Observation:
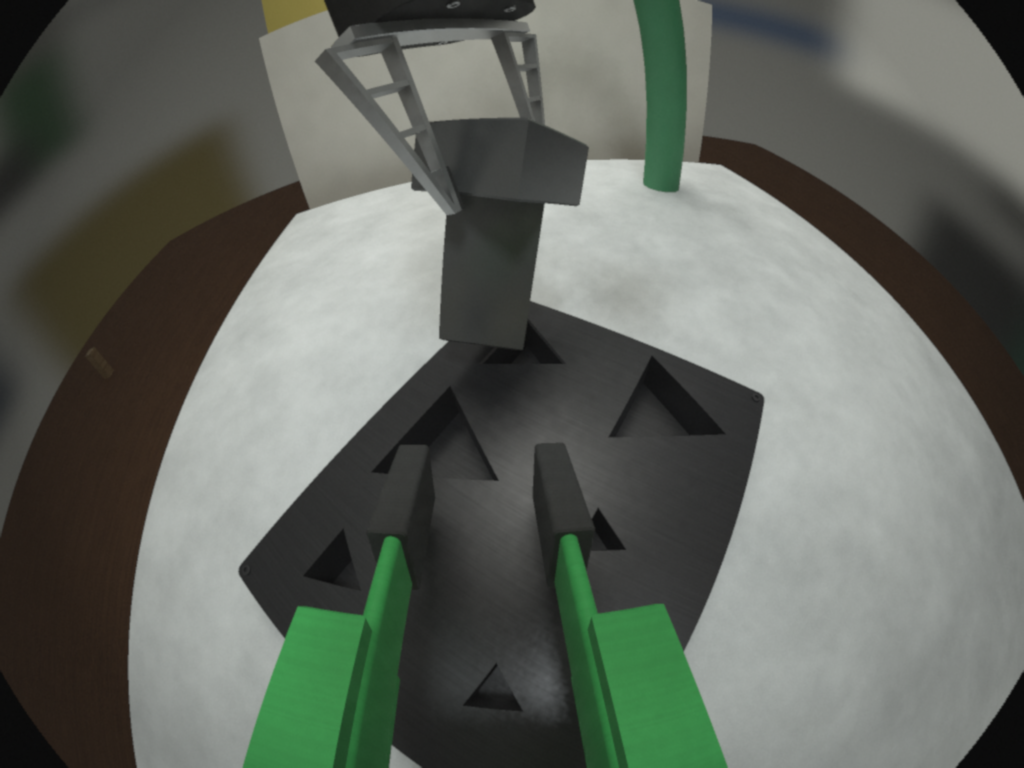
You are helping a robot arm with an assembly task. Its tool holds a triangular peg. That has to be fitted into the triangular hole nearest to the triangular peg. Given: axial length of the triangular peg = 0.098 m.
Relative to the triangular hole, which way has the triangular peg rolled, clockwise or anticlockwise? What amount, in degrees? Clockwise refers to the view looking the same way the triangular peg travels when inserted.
0°
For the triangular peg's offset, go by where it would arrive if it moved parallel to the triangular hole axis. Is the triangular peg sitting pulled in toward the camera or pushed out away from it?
Pulled in toward the camera, 6 mm.
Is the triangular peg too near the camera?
Yes
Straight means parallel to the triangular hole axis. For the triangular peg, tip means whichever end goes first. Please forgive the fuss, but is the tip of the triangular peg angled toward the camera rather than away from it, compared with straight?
Yes
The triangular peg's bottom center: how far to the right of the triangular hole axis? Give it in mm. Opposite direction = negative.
-20
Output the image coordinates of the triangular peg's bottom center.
[483, 336]
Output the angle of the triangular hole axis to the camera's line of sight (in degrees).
46°
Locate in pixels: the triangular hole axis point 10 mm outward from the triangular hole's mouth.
[522, 332]
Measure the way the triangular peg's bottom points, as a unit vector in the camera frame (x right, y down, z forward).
[-0.12, 0.85, 0.52]
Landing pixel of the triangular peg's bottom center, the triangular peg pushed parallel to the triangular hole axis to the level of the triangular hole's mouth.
[487, 358]
